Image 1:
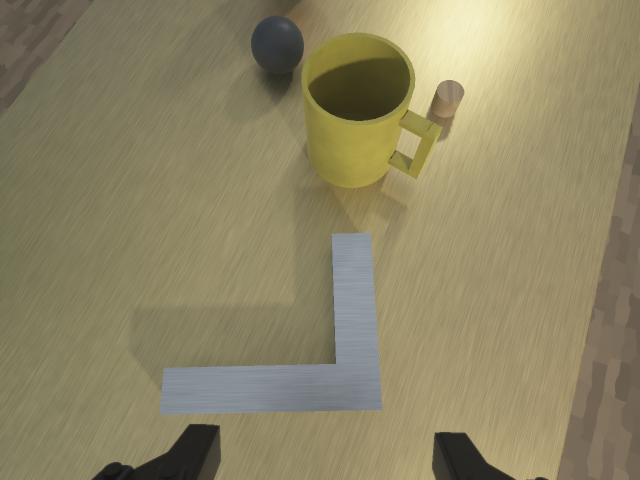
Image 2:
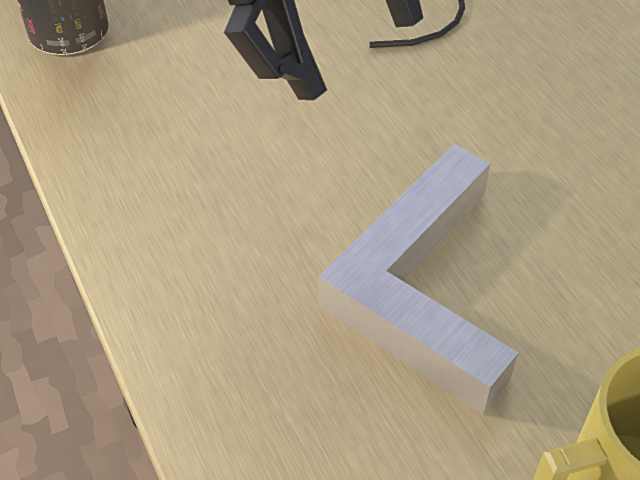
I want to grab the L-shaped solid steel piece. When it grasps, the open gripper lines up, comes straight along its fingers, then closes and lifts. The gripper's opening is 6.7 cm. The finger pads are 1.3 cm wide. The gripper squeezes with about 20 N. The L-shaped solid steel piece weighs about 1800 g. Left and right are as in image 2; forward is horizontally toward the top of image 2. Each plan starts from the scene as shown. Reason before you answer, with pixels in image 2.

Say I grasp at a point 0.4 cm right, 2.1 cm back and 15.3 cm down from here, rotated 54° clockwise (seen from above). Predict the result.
Open fingertips: (310, 267) and (417, 276)
Their height above the table: 2.7 cm
Way in: clear.
The fingers overlap it by 0.9 cm from their tips.
They meet a corner or a slope.
That's too steep for friction to hold.
Answer: It slips out of the fingers as they lift.

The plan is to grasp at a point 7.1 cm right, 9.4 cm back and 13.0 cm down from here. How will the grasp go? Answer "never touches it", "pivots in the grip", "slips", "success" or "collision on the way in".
Open fingertips: (453, 389) and (523, 313)
Their height above the table: 5.0 cm
Way in: clear.
Between the pads: nothing. They close 1.8 cm short of it.
Answer: never touches it
